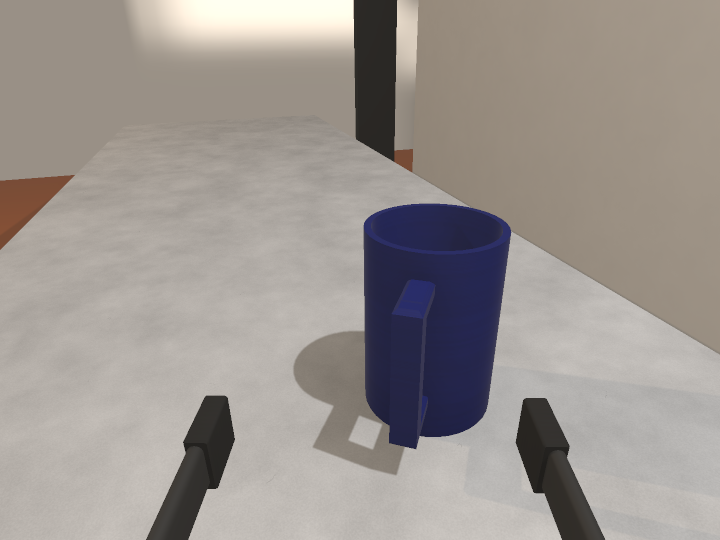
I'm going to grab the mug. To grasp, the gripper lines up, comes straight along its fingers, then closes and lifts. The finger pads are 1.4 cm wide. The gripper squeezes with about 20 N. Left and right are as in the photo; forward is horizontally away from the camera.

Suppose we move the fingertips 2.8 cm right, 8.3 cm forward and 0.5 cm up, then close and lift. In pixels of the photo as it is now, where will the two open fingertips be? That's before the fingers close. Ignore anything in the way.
(340, 272) and (525, 272)

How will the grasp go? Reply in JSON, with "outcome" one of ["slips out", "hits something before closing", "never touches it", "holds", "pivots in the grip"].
{"outcome": "holds"}

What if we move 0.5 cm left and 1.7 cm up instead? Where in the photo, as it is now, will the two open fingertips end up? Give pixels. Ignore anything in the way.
(205, 368) and (508, 370)

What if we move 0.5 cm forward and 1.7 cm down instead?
(242, 448) and (505, 451)
